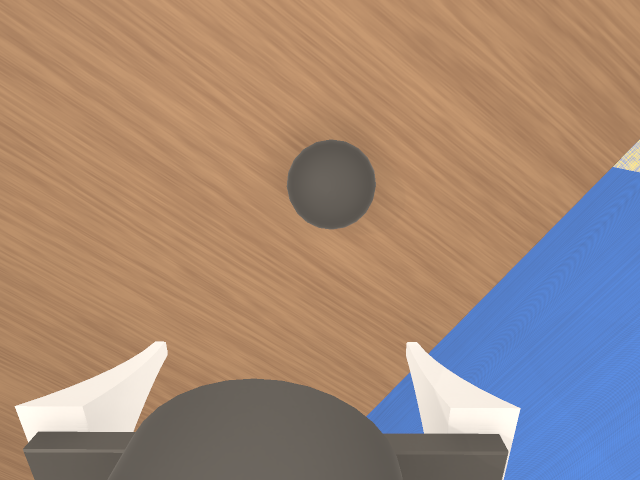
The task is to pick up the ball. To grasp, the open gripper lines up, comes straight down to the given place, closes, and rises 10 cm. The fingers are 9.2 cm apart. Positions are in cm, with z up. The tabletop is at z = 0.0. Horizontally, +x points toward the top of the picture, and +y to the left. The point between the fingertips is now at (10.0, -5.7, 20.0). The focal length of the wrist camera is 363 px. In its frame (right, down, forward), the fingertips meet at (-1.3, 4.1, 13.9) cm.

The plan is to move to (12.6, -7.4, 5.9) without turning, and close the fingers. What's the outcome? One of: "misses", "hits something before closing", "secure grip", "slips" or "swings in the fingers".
slips

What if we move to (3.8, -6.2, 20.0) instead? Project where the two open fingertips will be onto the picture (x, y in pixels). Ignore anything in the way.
(197, 464) and (405, 466)

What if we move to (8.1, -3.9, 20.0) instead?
(128, 387) and (356, 387)
